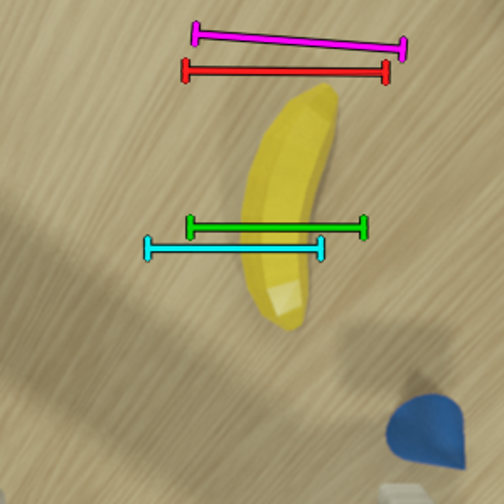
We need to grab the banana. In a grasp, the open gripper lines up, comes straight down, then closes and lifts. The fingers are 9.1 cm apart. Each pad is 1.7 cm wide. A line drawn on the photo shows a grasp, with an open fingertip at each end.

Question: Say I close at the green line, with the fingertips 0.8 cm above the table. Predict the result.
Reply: It's held firmly, and lifts cleanly.
